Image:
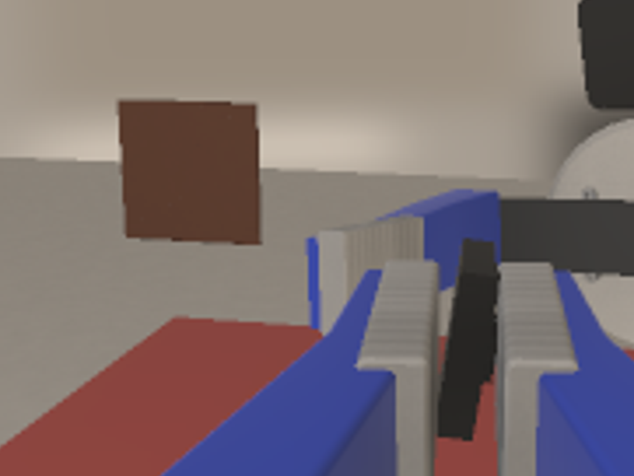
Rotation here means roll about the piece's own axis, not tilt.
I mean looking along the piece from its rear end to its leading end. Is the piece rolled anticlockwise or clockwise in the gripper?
clockwise
